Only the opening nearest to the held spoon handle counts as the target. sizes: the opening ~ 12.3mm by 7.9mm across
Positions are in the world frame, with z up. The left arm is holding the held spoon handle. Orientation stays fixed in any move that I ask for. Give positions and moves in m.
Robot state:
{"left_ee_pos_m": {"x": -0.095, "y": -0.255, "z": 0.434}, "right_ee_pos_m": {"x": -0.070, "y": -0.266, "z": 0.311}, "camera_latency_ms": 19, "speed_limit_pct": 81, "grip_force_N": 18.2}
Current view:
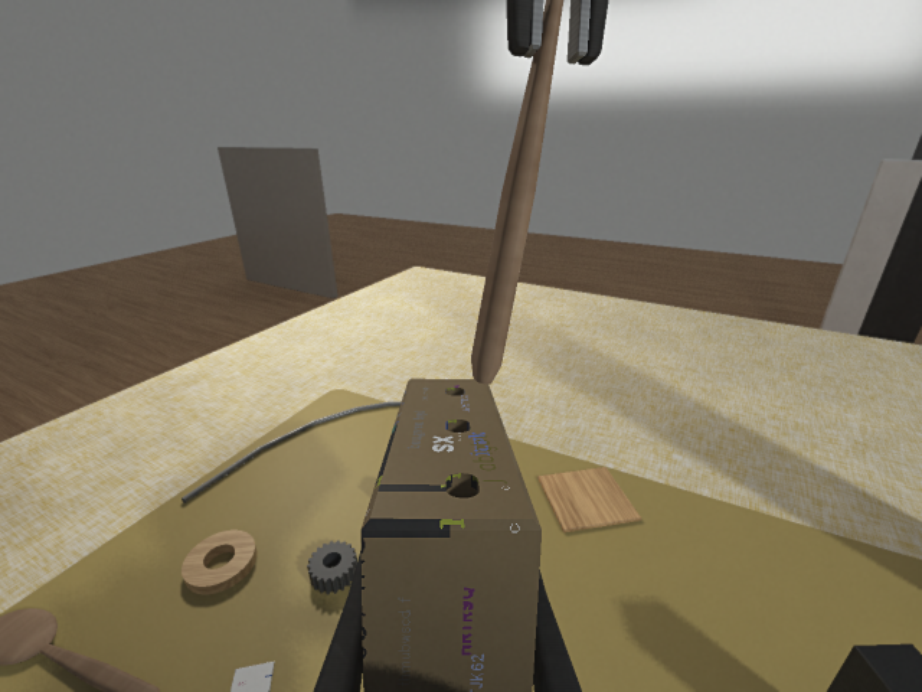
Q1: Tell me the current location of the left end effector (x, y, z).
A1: {"x": -0.095, "y": -0.255, "z": 0.434}
